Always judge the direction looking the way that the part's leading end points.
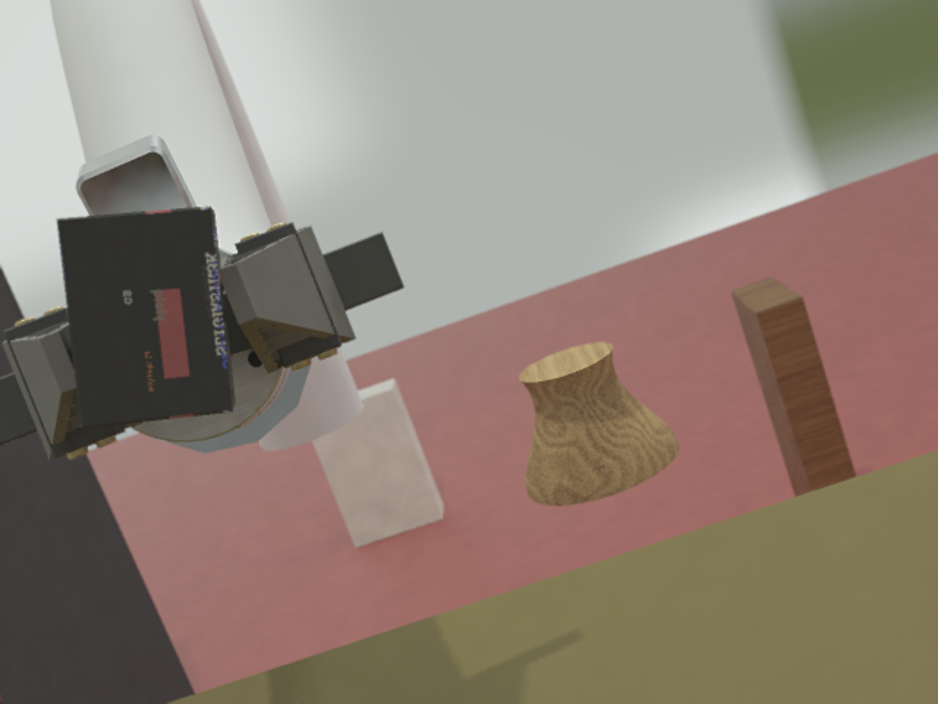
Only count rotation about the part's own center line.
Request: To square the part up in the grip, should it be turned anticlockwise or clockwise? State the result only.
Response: Clockwise
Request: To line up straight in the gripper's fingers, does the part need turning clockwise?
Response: Yes
